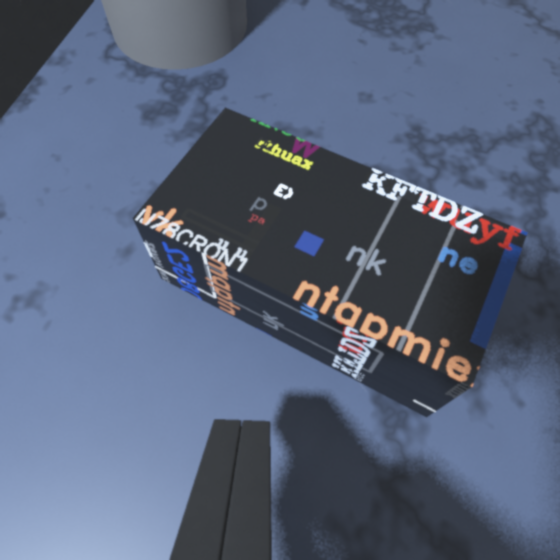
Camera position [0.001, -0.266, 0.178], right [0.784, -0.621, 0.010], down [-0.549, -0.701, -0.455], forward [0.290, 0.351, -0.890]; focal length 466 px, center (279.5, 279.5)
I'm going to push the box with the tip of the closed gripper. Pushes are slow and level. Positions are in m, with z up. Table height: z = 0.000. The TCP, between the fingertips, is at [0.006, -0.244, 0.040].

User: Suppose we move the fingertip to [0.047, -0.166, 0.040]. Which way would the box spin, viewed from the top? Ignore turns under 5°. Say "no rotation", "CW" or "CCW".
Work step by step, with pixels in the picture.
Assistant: The push goes from [241, 438] to [203, 191].
In the picture, it goes mostly up.
The center of mass is at [323, 258]. Projected to the push's height, it's at [327, 233].
The push's line passes left of the center of mass.
Pushing up, left of the center of mass, turns it clockwise.
Answer: CW

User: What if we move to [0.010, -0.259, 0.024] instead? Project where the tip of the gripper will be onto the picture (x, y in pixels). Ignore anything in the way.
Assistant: [281, 478]

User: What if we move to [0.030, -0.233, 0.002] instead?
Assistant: [280, 390]

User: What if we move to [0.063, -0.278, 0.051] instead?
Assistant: [481, 399]
